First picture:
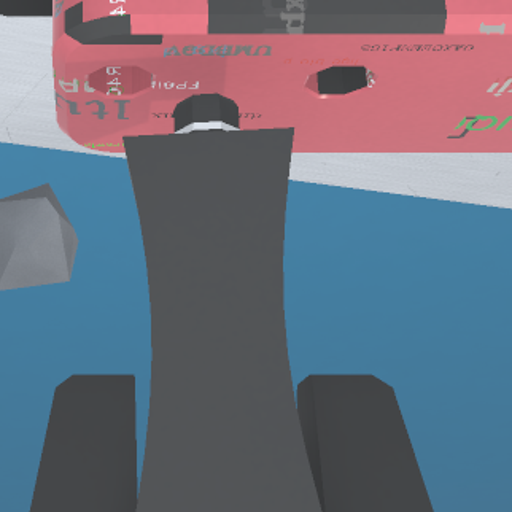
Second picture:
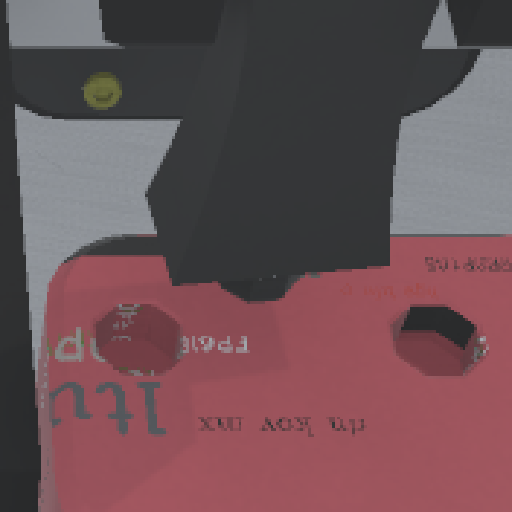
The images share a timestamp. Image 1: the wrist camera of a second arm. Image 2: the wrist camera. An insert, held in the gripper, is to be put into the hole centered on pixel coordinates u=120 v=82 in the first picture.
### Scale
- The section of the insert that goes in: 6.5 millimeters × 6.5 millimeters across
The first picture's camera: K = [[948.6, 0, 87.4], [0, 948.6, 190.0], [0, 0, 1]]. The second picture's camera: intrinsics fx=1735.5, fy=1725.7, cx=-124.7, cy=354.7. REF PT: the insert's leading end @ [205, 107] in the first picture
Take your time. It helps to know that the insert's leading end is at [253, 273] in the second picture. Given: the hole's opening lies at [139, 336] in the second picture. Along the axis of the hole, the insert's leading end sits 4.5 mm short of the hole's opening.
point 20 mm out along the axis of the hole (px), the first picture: [122, 260]
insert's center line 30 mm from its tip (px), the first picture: [220, 398]
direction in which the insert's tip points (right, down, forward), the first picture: [0.00, -0.91, 0.41]
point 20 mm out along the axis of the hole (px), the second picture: [174, 173]
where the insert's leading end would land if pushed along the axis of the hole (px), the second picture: [244, 307]
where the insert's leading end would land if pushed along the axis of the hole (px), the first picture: [203, 69]
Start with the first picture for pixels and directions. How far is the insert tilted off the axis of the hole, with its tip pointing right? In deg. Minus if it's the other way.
0
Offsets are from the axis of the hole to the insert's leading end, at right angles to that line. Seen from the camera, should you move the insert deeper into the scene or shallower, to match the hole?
Deeper
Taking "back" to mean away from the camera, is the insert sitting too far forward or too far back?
too far forward
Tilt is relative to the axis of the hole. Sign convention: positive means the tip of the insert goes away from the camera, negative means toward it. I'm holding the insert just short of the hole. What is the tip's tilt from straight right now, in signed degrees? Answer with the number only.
3
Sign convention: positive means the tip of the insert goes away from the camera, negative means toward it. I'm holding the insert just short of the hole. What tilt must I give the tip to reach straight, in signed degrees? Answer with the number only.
-3
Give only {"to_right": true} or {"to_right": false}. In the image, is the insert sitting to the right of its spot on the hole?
{"to_right": true}
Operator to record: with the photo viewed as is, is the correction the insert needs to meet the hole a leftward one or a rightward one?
Leftward
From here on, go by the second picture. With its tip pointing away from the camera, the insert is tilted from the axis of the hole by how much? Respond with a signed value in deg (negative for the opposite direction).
-3
